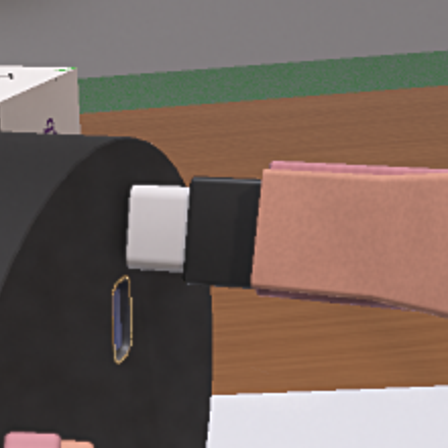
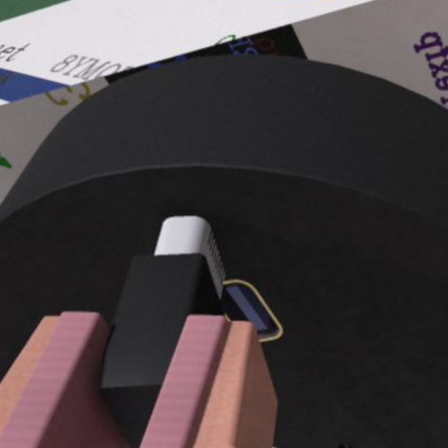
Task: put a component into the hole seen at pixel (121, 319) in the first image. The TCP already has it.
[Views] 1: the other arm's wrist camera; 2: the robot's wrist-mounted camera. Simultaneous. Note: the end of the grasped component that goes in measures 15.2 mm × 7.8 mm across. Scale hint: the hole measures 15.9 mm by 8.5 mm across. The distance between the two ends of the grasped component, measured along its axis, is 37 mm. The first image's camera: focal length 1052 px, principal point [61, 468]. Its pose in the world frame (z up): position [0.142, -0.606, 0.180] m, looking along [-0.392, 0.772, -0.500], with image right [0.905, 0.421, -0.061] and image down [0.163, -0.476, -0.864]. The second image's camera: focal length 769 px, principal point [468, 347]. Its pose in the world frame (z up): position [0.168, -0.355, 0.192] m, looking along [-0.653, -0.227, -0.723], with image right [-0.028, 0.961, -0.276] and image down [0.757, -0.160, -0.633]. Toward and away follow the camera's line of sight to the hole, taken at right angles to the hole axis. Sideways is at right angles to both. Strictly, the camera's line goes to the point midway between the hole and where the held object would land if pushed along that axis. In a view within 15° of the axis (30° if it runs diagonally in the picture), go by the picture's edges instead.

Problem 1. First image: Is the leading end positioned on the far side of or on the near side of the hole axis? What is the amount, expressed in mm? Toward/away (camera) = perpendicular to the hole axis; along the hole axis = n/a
6.0 mm to the near side
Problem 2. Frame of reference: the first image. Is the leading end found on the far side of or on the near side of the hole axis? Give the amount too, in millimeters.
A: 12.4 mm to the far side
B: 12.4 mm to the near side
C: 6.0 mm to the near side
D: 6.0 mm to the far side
C
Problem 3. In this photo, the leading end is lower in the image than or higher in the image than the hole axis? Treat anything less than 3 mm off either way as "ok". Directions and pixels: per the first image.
Higher
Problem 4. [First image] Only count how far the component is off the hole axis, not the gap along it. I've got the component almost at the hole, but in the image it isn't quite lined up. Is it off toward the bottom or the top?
top
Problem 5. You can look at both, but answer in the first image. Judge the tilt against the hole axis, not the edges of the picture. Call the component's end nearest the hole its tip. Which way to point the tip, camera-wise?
Away from the camera.
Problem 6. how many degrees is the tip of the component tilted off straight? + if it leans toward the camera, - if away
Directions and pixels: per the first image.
+6.3°
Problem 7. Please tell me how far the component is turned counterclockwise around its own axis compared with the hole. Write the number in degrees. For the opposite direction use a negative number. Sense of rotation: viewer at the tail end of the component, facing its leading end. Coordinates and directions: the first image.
-16.6
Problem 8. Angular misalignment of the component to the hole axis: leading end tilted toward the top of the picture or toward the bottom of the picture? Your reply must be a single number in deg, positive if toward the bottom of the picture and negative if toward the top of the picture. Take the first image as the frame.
1.4
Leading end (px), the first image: [132, 226]
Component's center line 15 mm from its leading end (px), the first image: [212, 231]
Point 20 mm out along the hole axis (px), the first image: [220, 331]
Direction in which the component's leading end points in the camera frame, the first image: [-0.95, -0.12, 0.30]
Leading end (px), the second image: [194, 250]
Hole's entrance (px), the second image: [246, 312]
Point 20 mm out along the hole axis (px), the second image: [221, 394]
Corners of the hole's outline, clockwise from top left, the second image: [205, 287], [246, 279], [284, 335], [246, 342]
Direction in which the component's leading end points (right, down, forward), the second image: [-0.08, -0.75, 0.66]
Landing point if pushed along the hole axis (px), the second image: [198, 240]
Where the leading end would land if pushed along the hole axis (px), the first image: [120, 225]
